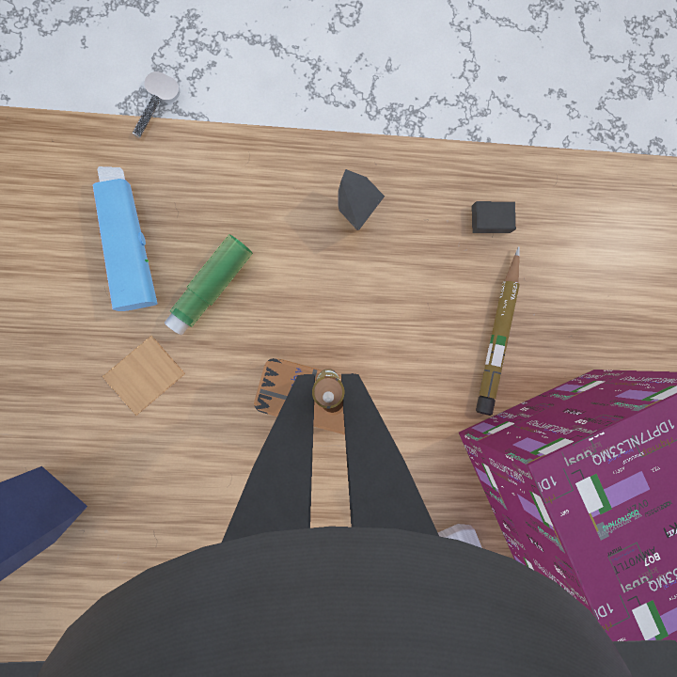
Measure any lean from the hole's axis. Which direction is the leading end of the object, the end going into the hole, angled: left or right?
right

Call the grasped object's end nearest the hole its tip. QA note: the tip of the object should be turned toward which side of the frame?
Left

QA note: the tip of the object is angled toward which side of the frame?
Right

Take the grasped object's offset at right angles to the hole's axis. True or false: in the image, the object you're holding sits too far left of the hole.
True

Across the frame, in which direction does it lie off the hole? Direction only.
left

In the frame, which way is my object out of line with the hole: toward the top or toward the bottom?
top

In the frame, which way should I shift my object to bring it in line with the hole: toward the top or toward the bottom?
bottom

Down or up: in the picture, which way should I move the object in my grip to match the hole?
down
